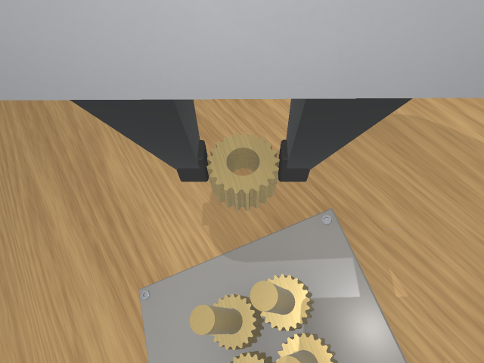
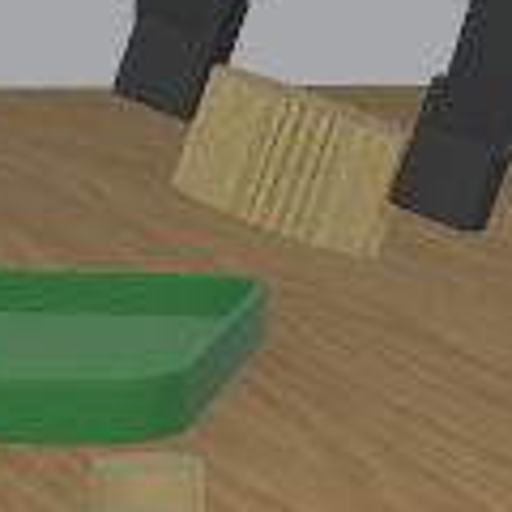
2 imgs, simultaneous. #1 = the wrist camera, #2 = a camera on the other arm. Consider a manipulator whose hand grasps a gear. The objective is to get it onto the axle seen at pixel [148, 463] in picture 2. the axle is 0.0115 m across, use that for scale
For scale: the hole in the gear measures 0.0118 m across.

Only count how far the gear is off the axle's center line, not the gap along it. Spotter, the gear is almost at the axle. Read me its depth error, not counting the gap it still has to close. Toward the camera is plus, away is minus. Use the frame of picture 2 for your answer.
-39 mm
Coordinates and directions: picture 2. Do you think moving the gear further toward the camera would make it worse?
No
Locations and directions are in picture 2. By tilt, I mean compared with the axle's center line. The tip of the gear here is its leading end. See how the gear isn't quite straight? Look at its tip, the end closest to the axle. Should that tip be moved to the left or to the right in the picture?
Right
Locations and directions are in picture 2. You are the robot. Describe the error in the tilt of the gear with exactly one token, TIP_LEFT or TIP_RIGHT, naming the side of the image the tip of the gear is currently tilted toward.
TIP_LEFT
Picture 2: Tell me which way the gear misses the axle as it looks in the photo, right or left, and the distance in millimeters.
Right, 14 millimeters
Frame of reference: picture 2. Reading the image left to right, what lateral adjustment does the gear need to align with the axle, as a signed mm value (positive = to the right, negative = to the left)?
-14 mm
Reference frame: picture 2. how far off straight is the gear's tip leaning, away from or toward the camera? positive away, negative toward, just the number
+2°
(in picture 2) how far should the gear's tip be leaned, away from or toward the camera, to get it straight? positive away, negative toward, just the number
-2°
